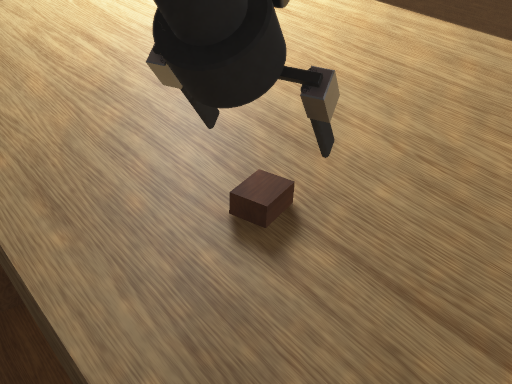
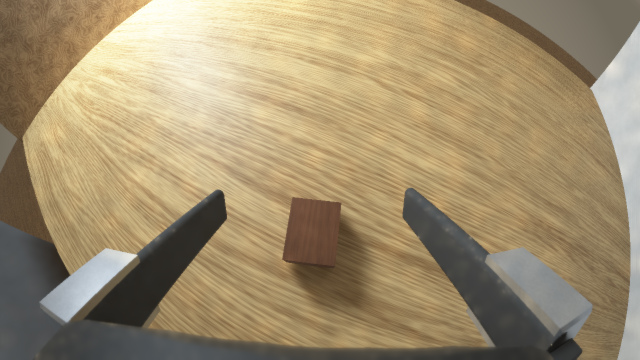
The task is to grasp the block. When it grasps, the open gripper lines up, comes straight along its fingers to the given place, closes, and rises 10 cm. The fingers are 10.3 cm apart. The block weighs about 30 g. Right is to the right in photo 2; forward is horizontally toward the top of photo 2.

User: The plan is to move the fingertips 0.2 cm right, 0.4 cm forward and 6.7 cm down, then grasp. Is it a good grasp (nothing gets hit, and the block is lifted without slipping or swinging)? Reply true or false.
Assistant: true
